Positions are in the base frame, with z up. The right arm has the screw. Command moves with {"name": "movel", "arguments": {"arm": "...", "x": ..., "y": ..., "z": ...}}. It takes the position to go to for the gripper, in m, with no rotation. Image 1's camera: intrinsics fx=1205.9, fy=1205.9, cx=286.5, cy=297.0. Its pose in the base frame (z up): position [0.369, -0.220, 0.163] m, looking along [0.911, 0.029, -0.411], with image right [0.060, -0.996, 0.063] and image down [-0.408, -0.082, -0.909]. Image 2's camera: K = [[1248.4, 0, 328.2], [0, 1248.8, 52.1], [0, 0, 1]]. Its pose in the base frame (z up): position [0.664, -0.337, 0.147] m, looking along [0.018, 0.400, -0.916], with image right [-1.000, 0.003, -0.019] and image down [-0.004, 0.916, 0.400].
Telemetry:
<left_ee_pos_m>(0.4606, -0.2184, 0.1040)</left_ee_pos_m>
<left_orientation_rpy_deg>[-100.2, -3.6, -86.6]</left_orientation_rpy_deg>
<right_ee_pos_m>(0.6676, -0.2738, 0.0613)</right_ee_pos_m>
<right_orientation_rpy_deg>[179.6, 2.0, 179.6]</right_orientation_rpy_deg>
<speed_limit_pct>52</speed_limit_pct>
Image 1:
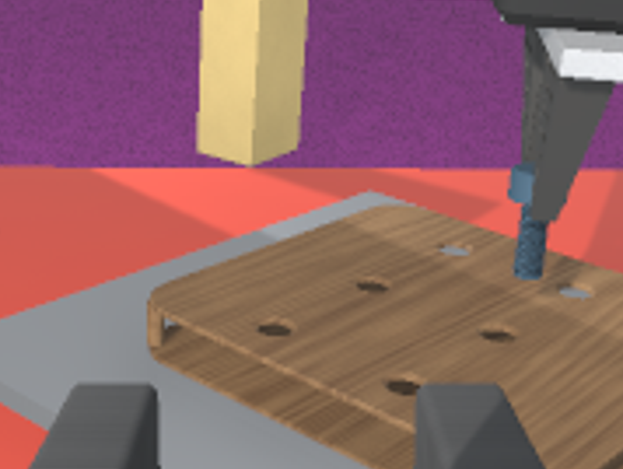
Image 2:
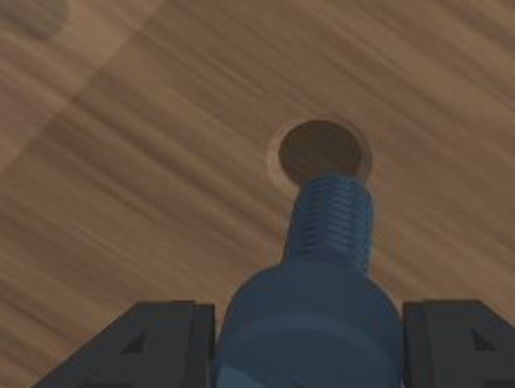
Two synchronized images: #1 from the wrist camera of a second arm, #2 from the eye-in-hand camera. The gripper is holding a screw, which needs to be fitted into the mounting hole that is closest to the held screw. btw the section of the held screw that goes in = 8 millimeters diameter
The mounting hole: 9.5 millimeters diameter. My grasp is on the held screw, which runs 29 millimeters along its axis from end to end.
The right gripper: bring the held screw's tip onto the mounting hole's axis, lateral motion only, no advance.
{"name": "movel", "arguments": {"arm": "right", "x": 0.6696, "y": -0.2689, "z": 0.0613}}

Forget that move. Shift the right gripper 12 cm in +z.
{"name": "movel", "arguments": {"arm": "right", "x": 0.6676, "y": -0.2738, "z": 0.1813}}
